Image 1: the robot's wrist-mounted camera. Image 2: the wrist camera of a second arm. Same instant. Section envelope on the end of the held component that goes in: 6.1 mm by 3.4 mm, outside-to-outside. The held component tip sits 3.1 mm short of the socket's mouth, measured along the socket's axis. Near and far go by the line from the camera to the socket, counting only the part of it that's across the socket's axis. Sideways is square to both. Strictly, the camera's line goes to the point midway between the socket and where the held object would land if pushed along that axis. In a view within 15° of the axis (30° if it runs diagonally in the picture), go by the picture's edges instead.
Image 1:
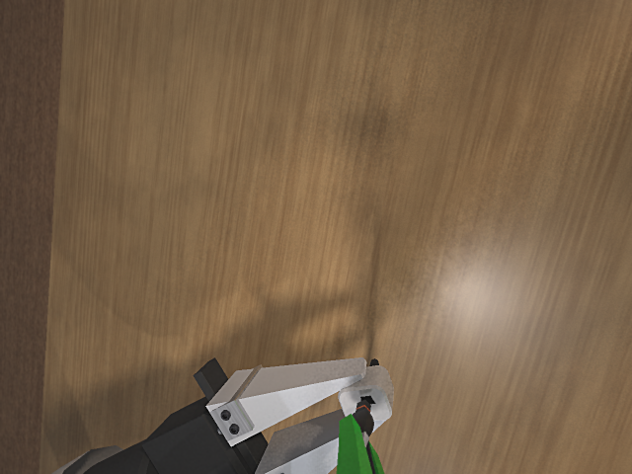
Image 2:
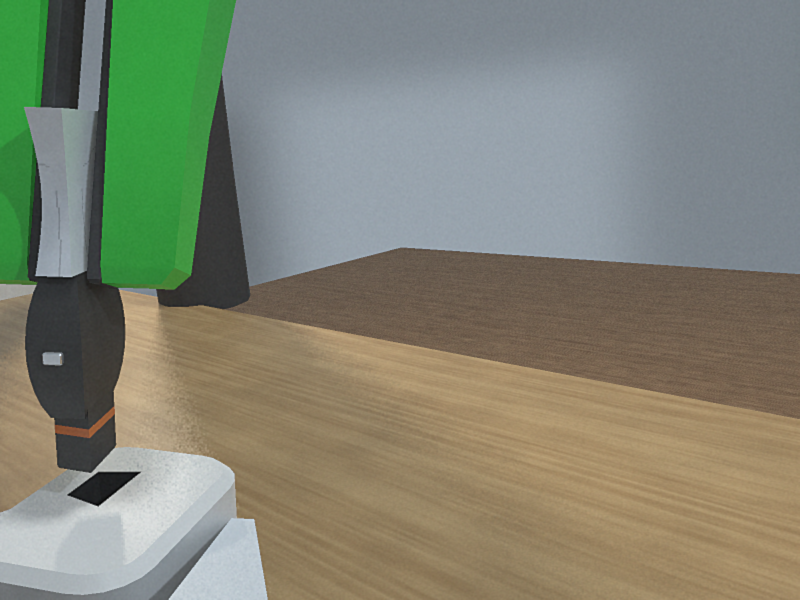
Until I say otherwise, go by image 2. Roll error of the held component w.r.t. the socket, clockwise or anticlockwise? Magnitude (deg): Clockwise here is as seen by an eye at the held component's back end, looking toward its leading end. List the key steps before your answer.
Across its leading end, its midline runs from (67, 458) to (104, 459)
Matched to the socket, that would run from (70, 457) to (102, 461)
So it's rolled about 14° anticlockwise
Final answer: Anticlockwise, 14°
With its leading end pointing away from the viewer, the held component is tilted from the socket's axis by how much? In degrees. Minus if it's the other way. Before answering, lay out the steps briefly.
If it were straight, the held component would be seen about 66° from end-on
It's seen about 67° from end-on
Its back end leans 67 - 66 = 1° away from the viewer, so its leading end points toward the viewer
Final answer: -1
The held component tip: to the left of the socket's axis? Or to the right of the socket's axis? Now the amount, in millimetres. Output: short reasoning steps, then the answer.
Leading end at (86, 459), socket at (101, 485)
Gap along the axis ≈ 3.1 mm
Pushed straight in, it lands at (89, 489)
Its miss has a component of 12.9 px to the left
Scale that way ≈ 11.48 px/mm
Offset = 12.9 / 11.48 = 1.1 mm
Final answer: Left, 1.1 mm
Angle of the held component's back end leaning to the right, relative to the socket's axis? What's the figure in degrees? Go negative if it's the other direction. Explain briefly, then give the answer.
Leading end at (86, 459)
30 mm back along its center line: (66, 129)
If it were straight, that would be at (50, 130)
The difference has a component of 16.4 px to the right
At about 12.94 px/mm, that's 16.4 / 12.94 = 1.3 mm
Its back end leans asin(1.3 / 30) = 2° that way, so its leading end points to the left
Final answer: +2
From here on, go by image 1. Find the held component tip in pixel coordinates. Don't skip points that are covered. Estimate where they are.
(363, 404)
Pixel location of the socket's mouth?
(367, 400)
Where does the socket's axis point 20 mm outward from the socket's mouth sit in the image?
(359, 436)
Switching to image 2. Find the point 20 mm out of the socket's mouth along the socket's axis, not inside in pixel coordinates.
(80, 281)
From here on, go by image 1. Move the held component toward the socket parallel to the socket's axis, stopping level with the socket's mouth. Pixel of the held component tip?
(364, 399)
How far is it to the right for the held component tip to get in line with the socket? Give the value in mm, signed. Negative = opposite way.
+1.2
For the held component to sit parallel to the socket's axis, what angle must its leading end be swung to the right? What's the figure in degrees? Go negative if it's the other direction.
+3
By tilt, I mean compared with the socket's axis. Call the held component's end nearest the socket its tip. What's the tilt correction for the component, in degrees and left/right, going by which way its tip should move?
3° right
